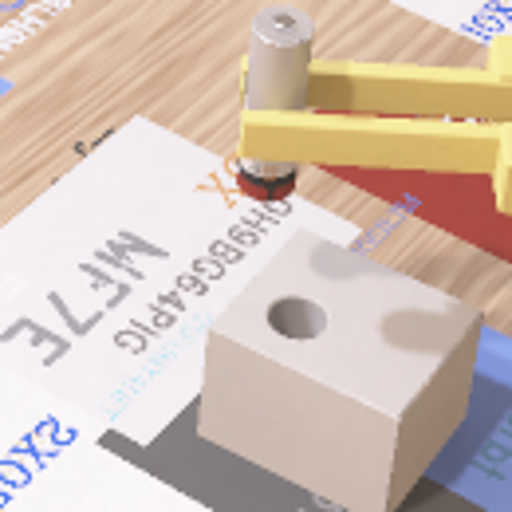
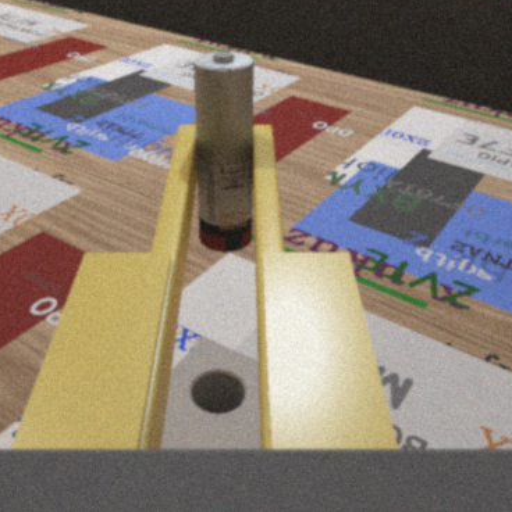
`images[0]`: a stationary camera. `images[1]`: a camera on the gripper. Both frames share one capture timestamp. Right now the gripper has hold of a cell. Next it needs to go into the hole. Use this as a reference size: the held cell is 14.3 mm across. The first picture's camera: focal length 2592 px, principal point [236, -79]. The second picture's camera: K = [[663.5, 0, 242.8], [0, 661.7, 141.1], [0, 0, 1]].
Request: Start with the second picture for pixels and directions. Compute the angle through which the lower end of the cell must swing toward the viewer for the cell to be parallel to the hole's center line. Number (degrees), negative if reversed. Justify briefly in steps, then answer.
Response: Lower end at [225, 238]
50 mm back along its center line: [223, 59]
If it were straight, that would be at [232, 60]
The difference has a component of 0.2 px away from the viewer
At about 1.3 px/mm, that's 0.2 / 1.3 = 0.2 mm
Its top leans asin(0.2 / 50) = 0° that way
Answer: 0
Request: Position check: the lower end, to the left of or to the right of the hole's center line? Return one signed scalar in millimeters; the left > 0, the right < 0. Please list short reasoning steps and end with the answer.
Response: Lower end at [225, 238], hole at [218, 390]
Gap along the axis ≈ 42.9 mm
Pushed straight in, it lands at [221, 360]
Its miss has a component of 2.2 px to the right
Scale that way ≈ 3.48 px/mm
Offset = 2.2 / 3.48 = 0.6 mm
Answer: -0.6
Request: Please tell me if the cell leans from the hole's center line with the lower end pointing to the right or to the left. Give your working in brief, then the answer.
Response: Lower end at [225, 238]
50 mm back along its center line: [223, 59]
If it were straight, that would be at [232, 60]
The difference has a component of 8.6 px to the left
At about 4.23 px/mm, that's 8.6 / 4.23 = 2.0 mm
Its top leans asin(2.0 / 50) = 2° that way, so its lower end points to the right
Answer: Right
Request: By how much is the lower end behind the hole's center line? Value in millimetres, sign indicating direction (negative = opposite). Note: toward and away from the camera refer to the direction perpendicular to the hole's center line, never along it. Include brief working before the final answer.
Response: The second picture: lower end at [225, 238], hole at [218, 390]
The first picture: lower end at [266, 183], hole at [298, 316]
Let g be the gap along the axis, d the offset away from the second picture's camera, and s the offset to the right in the second picture
s ≈ 0.6 mm
In the second picture it looks 38.4 mm out along the axis: 0.7 g + 0.71 d = 38.4
In the first picture it looks -11.7 mm across the axis (right is positive): -0.99 d - 0.11 s = -11.7
Solving: g = 42.9 mm, d = 11.8 mm
Answer: +11.8
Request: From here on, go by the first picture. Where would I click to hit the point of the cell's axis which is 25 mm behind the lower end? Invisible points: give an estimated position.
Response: [274, 105]
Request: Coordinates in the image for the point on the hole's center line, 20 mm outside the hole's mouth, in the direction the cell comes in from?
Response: [305, 257]
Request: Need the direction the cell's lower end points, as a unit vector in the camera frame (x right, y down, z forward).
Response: [-0.07, 0.79, 0.61]
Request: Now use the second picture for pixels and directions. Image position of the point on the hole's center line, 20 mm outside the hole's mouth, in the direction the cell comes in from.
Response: [220, 334]
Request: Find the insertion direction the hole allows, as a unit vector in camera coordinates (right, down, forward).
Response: [-0.04, 0.91, 0.42]
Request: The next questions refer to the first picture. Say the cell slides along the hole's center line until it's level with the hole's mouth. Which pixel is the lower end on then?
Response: [251, 312]
